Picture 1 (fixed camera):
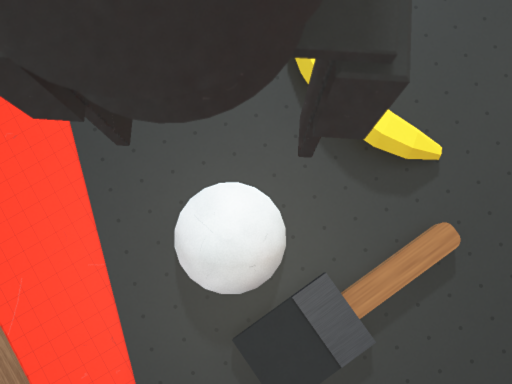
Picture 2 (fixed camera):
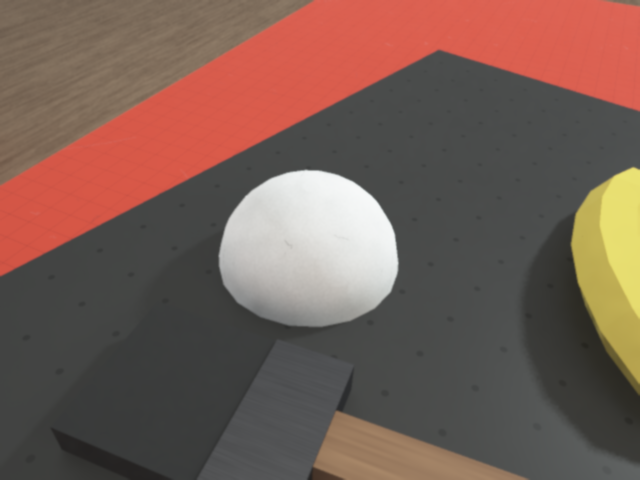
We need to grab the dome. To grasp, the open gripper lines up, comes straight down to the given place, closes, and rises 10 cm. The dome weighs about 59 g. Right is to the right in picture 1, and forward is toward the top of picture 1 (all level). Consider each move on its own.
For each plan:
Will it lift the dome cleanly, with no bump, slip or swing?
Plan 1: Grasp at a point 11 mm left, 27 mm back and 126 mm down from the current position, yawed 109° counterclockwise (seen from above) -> No.
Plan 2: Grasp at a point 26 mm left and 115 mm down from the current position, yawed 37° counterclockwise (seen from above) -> No.
